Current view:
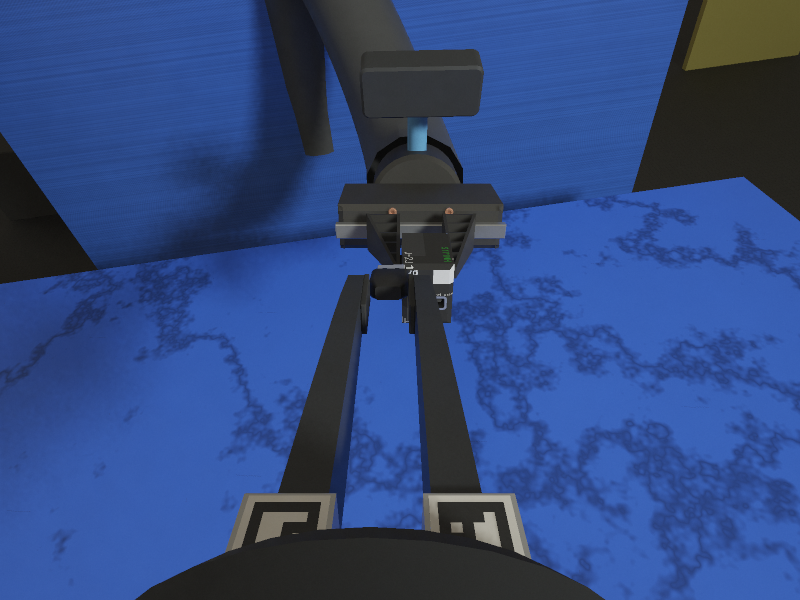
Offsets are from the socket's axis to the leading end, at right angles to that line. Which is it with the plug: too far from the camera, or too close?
Too close to the camera, 19.6 mm.

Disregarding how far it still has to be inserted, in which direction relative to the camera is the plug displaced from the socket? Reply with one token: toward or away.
toward

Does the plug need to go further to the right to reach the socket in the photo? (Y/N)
Y

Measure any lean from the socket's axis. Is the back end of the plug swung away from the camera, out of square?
No

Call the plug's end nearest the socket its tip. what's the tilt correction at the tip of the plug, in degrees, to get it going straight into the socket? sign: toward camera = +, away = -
+8.3°

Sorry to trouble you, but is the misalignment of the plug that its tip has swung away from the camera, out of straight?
Yes
